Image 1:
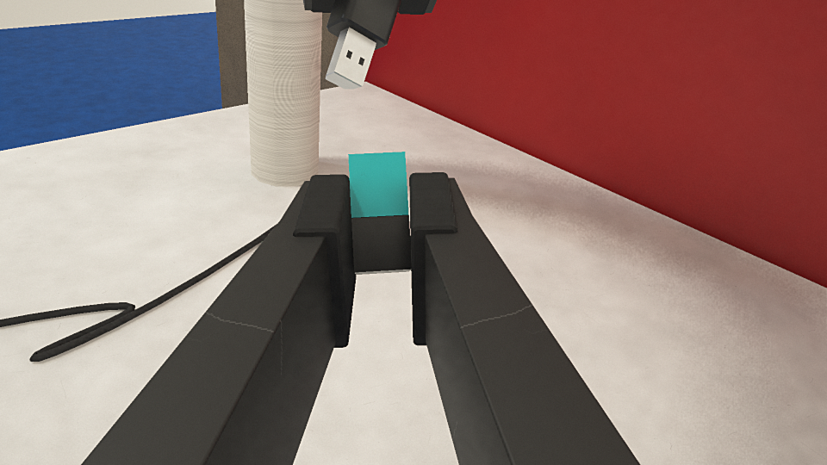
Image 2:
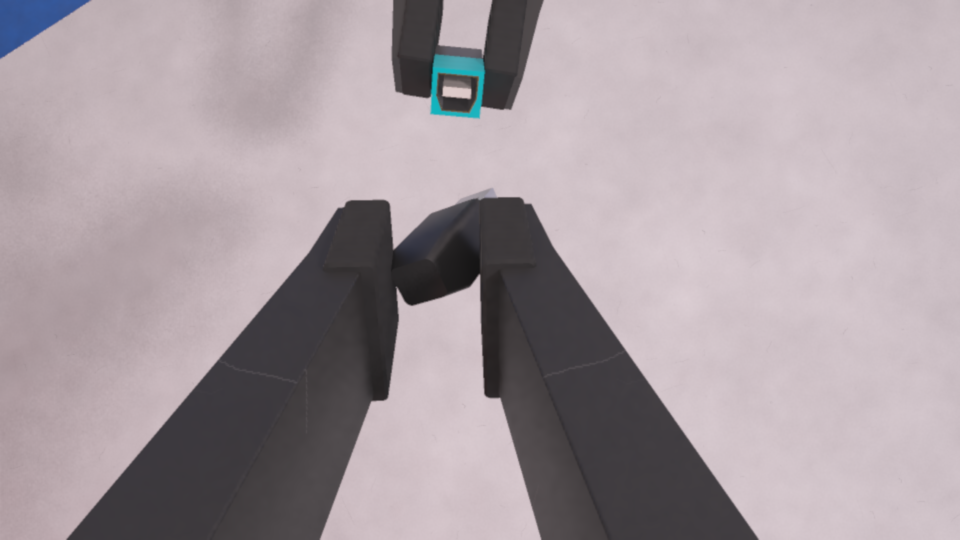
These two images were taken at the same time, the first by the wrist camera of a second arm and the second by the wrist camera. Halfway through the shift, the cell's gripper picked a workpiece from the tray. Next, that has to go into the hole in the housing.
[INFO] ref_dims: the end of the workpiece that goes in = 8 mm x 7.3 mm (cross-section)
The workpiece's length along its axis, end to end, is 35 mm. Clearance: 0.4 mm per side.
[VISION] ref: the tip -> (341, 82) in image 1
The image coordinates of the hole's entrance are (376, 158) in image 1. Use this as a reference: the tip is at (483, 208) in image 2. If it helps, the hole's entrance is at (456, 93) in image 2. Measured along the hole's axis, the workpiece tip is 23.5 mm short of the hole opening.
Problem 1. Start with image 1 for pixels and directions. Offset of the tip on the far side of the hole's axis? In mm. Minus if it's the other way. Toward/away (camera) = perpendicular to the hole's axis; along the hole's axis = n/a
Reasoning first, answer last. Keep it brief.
Image 1: tip at (341, 82), hole at (376, 158)
Image 2: tip at (483, 208), hole at (456, 93)
Let g be the gap along the axis, d the offset away from image 1's camera, and s the offset to the right in image 1
s ≈ -7.0 mm
In image 1 it looks 19.0 mm out along the axis: 0.97 g - 0.23 d - 0.01 s = 19.0
In image 2 it looks 23.5 mm out along the axis: 0.26 g + 0.96 d - 0.05 s = 23.5
Solving: g = 23.7 mm, d = 17.7 mm
So: 17.7
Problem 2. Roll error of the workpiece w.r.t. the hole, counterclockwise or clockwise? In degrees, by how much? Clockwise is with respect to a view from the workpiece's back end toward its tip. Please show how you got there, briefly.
Across its tip, its midline runs from (327, 74) to (355, 89)
Matched to the hole, that would run from (325, 77) to (357, 87)
So it's rolled about 31° counterclockwise
So: Counterclockwise, 31°
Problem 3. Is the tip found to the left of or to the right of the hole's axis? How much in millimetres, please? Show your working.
Tip at (341, 82), hole at (376, 158)
Gap along the axis ≈ 23.5 mm
Pushed straight in, it lands at (346, 177)
Its miss has a component of 31.3 px left
Scale that way ≈ 4.45 px/mm
Offset = 31.3 / 4.45 = 7.0 mm
So: Left, 7.0 mm
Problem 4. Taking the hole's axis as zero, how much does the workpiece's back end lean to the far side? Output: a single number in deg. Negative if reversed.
0
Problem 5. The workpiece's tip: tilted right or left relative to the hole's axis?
Left
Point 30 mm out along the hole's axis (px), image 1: (369, 23)
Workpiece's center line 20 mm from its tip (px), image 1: (365, 8)
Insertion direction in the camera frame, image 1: [0.06, 0.99, -0.11]
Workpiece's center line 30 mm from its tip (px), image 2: (430, 269)
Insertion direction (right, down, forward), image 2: [-0.02, -0.48, 0.88]
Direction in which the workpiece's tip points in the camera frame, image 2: [0.32, -0.44, 0.84]
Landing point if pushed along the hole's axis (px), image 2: (481, 168)
